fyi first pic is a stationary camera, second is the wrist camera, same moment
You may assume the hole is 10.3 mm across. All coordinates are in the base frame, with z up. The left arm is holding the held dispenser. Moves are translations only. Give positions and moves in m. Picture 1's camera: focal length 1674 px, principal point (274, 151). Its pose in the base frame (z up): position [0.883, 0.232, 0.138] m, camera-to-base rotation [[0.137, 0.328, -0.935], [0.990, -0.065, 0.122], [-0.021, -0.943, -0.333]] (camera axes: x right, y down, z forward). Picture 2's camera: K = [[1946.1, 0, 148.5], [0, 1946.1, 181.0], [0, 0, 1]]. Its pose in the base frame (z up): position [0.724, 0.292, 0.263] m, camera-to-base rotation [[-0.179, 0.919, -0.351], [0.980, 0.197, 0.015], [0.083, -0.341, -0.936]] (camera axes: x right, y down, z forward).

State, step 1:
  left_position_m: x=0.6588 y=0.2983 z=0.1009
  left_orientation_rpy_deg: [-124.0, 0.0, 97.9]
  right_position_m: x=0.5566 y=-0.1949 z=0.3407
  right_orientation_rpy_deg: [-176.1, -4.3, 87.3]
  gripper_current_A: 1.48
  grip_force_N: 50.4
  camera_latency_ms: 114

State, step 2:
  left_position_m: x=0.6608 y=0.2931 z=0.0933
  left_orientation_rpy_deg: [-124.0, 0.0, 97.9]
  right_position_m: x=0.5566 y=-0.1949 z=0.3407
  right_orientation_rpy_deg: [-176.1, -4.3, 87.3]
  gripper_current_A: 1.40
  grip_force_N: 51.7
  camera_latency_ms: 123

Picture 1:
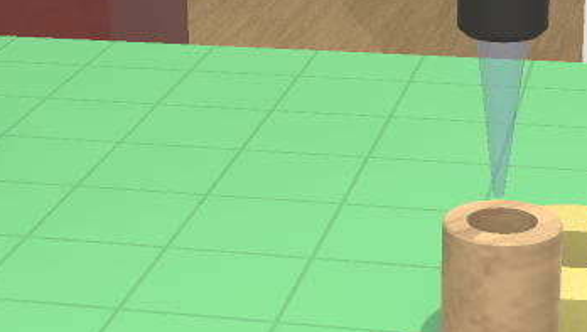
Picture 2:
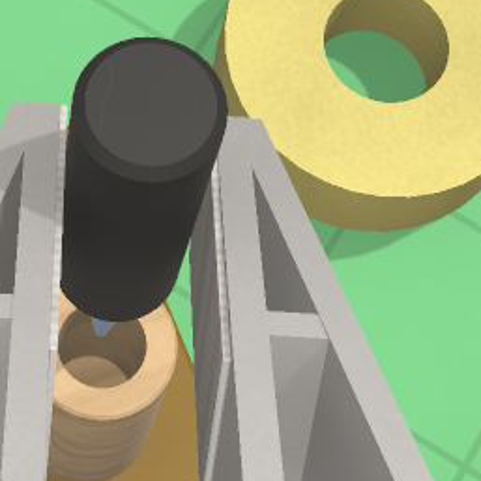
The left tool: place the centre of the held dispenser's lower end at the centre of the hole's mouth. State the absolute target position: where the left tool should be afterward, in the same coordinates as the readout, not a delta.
x=0.6614 y=0.2936 z=0.0897
